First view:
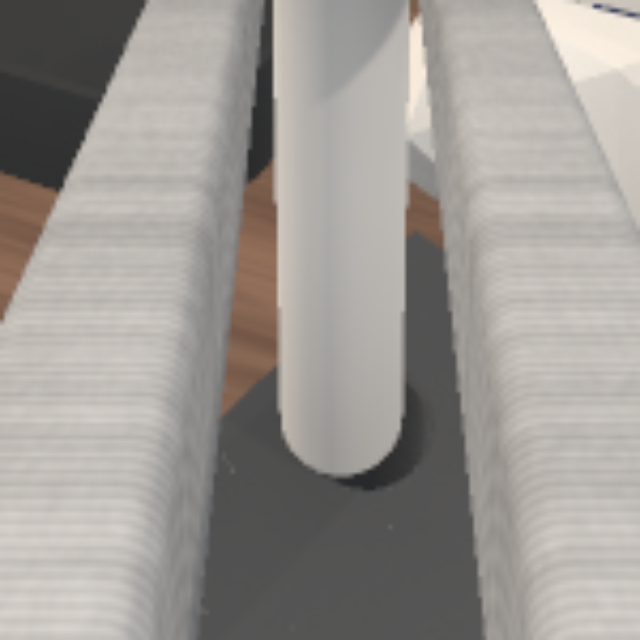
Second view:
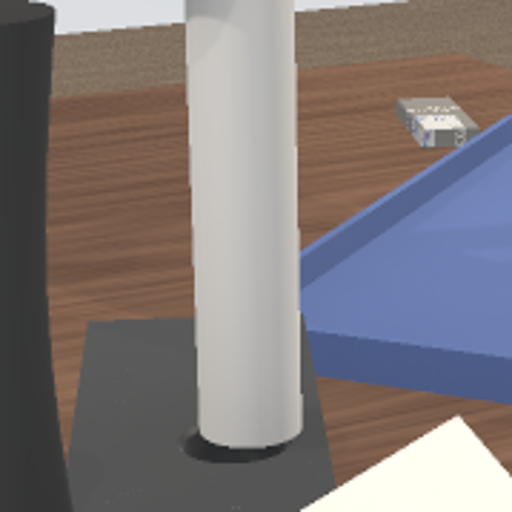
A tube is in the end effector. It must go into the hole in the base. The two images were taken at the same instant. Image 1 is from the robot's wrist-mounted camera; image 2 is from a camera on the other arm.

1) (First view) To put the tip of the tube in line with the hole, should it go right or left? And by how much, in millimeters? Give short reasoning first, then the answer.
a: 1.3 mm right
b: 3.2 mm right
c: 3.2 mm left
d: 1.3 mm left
Tip at (341, 412), hole at (366, 420)
Gap along the axis ≈ 1.1 mm
Pushed straight in, it lands at (341, 418)
Its miss has a component of 25.4 px left
Scale that way ≈ 7.84 px/mm
Offset = 25.4 / 7.84 = 3.2 mm
Answer: b

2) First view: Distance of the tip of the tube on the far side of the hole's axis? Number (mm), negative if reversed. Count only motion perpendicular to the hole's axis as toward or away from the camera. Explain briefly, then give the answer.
The first view: tip at (341, 412), hole at (366, 420)
The second view: tip at (250, 427), hole at (234, 440)
Let g be the gap along the axis, d the offset away from the first view's camera, and s the offset to the right in the first view
s ≈ -3.2 mm
In the first view it looks 0.7 mm out along the axis: 0.61 g + 0.8 d + 0.01 s = 0.7
In the second view it looks 1.9 mm out along the axis: 0.92 g - 0.28 d - 0.26 s = 1.9
Solving: g = 1.2 mm, d = 0.0 mm
Answer: 0.0

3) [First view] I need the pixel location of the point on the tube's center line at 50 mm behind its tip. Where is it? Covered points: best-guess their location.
(341, 80)

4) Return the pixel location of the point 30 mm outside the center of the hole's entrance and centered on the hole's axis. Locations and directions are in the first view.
(368, 230)

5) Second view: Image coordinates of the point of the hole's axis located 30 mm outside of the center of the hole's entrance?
(229, 249)

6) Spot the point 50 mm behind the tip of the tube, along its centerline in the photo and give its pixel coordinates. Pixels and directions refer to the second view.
(242, 102)

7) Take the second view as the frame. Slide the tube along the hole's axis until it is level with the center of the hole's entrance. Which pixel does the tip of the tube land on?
(250, 434)

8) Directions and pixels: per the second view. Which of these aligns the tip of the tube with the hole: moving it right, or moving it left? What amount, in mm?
Left, 2.5 mm

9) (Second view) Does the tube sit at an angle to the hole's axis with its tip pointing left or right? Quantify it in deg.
0°

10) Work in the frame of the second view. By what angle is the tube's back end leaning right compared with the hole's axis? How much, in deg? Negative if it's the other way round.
0
